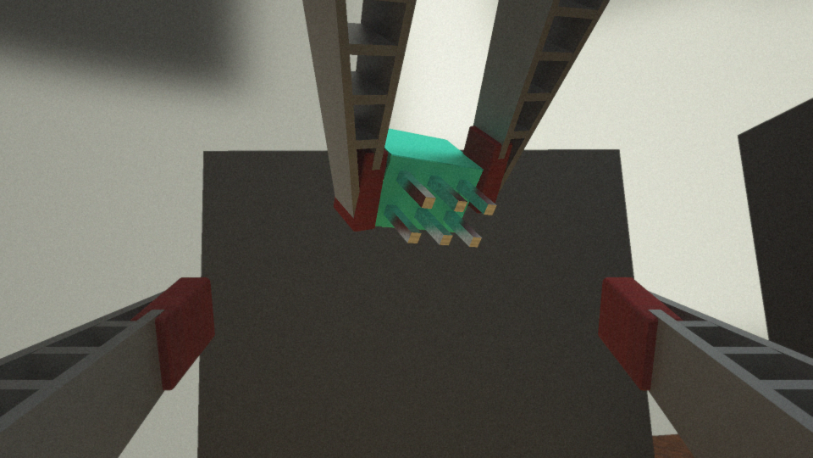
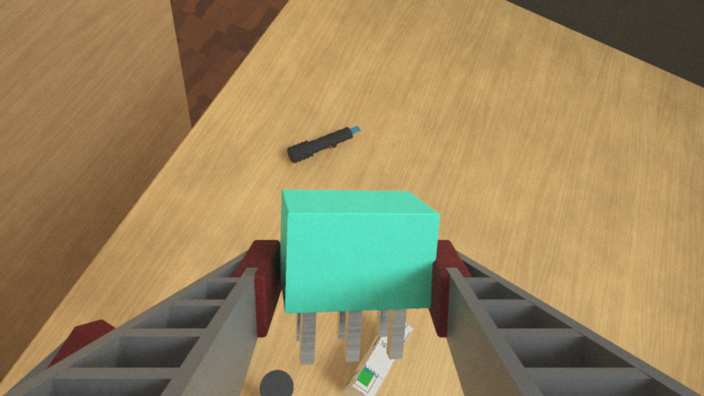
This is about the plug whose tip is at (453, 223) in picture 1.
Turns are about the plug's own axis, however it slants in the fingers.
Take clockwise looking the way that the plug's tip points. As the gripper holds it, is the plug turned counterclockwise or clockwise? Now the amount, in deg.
11° counterclockwise
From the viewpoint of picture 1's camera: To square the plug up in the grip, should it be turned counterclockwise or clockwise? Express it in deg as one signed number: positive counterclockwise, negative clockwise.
11
